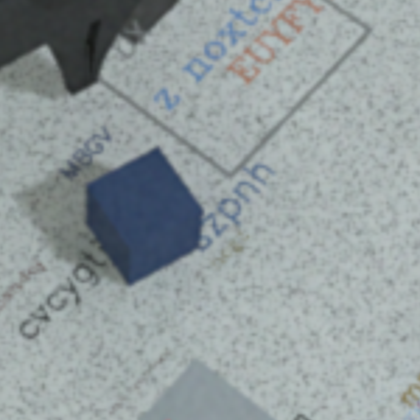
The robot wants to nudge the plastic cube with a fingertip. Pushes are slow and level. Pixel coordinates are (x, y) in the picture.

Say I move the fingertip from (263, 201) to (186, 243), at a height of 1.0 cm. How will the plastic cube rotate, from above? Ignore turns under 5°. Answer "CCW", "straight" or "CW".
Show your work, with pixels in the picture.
In the picture, it goes mostly left.
The center of mass is at (143, 217). Projected to the push's height, it's at (143, 223).
The push's line passes below the center of mass.
Pushing left, below the center of mass, turns it clockwise.
Answer: CW
